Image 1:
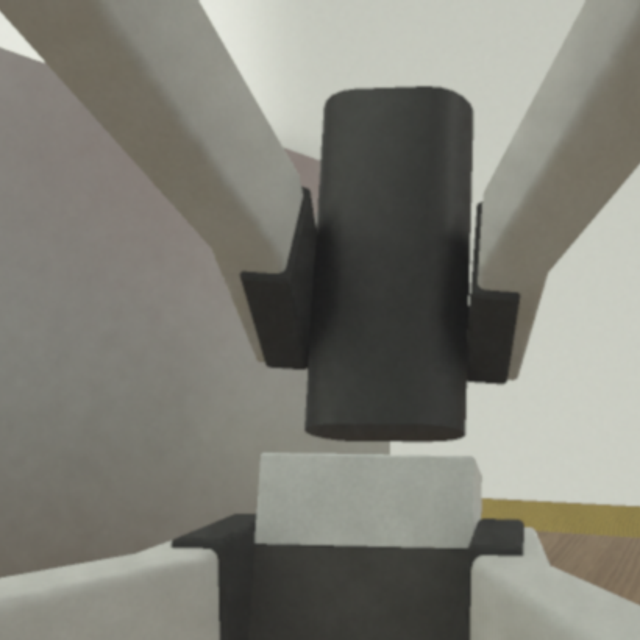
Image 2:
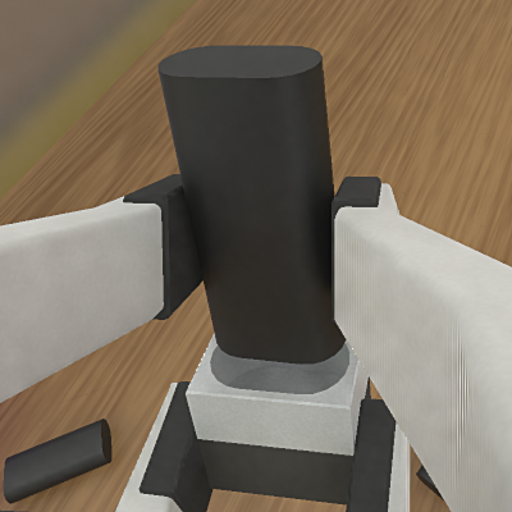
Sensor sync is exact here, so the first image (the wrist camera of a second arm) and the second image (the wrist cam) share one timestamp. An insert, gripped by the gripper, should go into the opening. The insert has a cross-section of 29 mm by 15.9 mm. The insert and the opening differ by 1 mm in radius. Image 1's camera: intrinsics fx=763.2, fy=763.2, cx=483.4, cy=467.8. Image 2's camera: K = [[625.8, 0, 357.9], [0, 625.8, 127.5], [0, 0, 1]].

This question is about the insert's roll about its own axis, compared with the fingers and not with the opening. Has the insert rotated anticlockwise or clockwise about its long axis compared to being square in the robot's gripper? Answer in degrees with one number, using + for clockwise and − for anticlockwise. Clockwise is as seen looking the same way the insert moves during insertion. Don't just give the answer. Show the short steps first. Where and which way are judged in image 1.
Across its leading end, its midline runs from (307, 433) to (464, 433)
Square in the fingers, that would run from (305, 431) to (465, 435)
So it's rolled about 7° clockwise
Final answer: 7
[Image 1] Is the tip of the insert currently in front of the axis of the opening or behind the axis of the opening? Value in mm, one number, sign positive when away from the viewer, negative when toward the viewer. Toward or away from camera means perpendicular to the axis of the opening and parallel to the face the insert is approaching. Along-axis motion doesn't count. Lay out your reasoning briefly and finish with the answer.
Image 1: leading end at (385, 433), opening at (379, 463)
Image 2: leading end at (281, 332), opening at (279, 357)
Let g be the gap along the axis, d the offset away from image 1's camera, and s the offset to the right in image 1
s ≈ 0.8 mm
In image 1 it looks 5.5 mm out along the axis: 0.99 g - 0.14 d = 5.5
In image 2 it looks 4.9 mm out along the axis: 0.69 g + 0.71 d - 0.14 s = 4.9
Solving: g = 5.8 mm, d = 1.5 mm
Final answer: 1.5
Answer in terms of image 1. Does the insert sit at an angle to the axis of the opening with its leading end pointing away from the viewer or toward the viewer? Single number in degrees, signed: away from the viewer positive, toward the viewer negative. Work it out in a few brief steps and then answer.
Leading end at (385, 433)
50 mm back along its center line: (396, 175)
If it were straight, that would be at (396, 172)
The difference has a component of 2.9 px away from the viewer
At about 2.71 px/mm, that's 2.9 / 2.71 = 1.1 mm
Its back end leans asin(1.1 / 50) = 1° that way, so its leading end points toward the viewer
Final answer: -1
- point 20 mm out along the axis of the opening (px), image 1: (384, 353)
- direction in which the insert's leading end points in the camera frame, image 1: [-0.02, 0.99, -0.16]
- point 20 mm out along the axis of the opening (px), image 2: (268, 287)
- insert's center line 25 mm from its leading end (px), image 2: (266, 238)
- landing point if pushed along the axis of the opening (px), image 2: (284, 352)
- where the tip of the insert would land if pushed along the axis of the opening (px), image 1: (384, 465)
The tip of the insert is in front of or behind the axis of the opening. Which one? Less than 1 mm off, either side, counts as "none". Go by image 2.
behind
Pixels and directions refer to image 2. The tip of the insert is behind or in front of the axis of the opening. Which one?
behind
